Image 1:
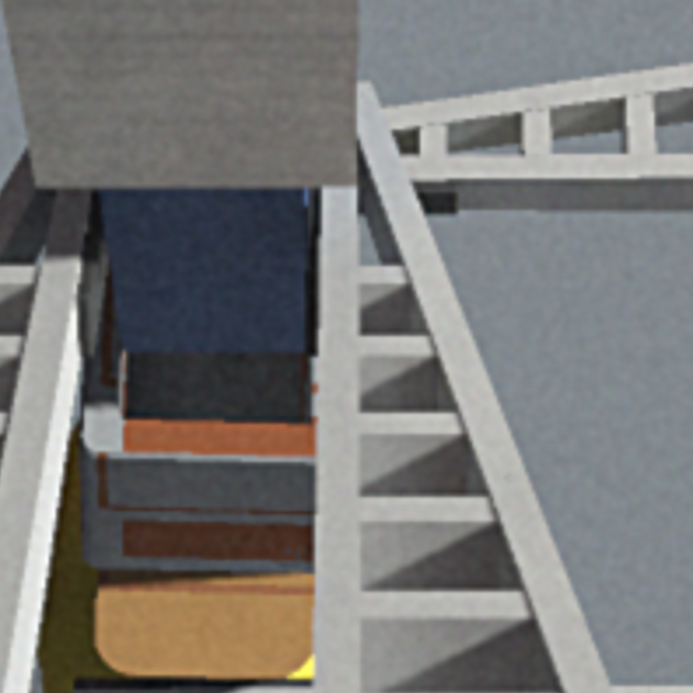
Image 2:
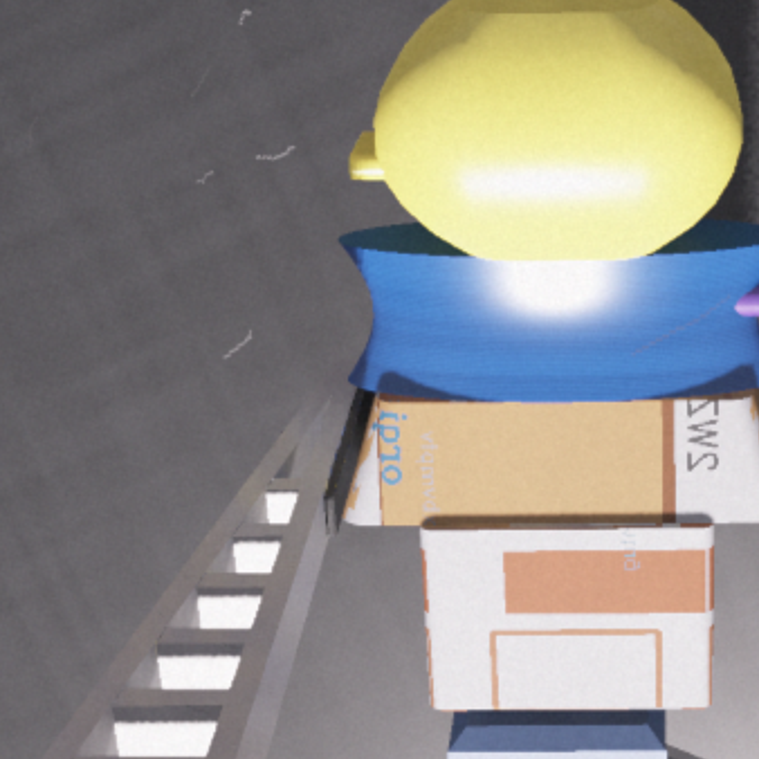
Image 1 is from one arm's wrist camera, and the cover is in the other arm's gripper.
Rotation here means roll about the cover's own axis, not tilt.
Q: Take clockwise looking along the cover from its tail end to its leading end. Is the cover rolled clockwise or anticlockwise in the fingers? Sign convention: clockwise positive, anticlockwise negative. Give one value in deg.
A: 0
